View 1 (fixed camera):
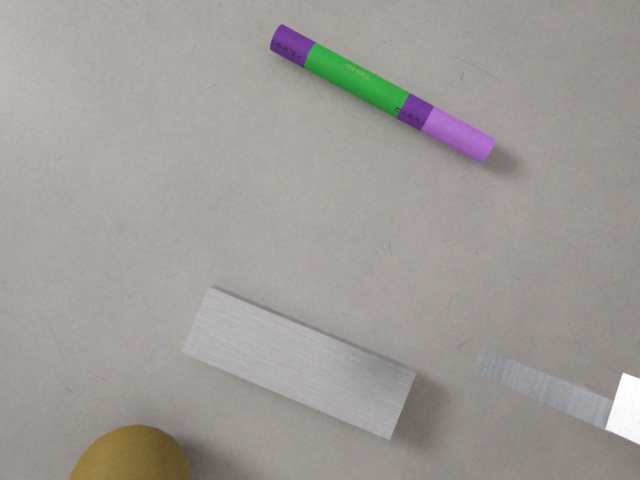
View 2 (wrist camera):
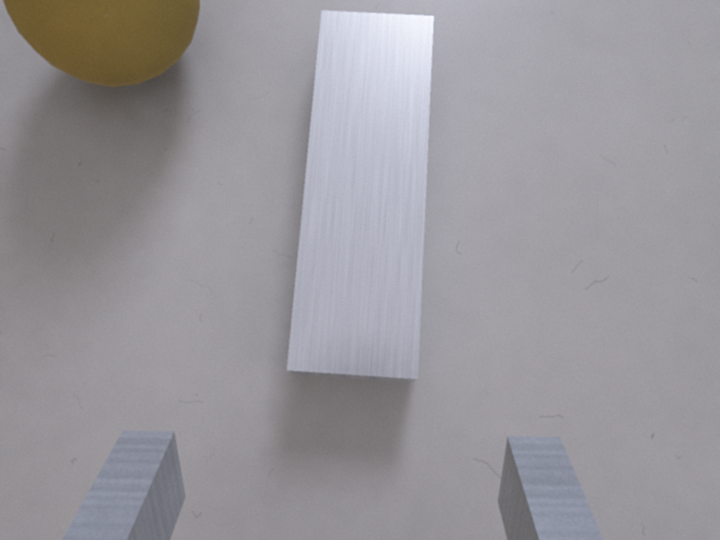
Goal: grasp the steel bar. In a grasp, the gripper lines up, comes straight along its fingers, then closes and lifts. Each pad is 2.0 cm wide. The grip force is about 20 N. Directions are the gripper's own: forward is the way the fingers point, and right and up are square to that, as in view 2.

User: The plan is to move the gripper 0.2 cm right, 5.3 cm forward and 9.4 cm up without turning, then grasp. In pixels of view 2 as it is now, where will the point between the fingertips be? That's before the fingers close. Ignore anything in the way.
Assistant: (356, 5)

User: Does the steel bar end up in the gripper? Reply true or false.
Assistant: false

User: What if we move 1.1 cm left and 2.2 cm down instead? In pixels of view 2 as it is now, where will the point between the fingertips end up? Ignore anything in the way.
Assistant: (296, 528)

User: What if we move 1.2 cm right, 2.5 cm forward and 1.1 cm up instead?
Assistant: (391, 360)

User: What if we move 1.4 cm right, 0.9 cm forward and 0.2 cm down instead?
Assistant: (399, 443)

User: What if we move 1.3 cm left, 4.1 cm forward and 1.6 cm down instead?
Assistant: (304, 401)
